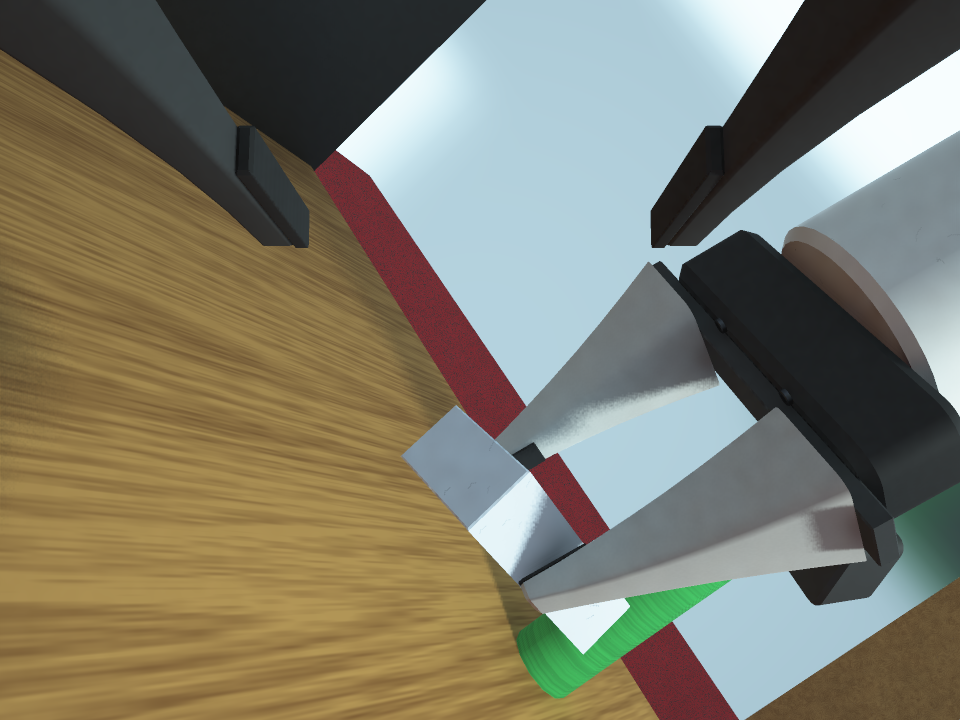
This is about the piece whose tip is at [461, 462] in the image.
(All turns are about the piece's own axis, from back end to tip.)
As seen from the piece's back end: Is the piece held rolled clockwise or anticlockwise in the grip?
Clockwise
